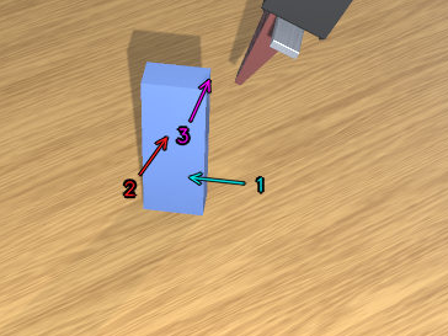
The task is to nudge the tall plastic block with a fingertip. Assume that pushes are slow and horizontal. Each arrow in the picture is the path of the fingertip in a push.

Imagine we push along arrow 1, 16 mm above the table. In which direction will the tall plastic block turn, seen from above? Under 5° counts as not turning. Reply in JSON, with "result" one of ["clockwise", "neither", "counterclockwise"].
{"result": "counterclockwise"}
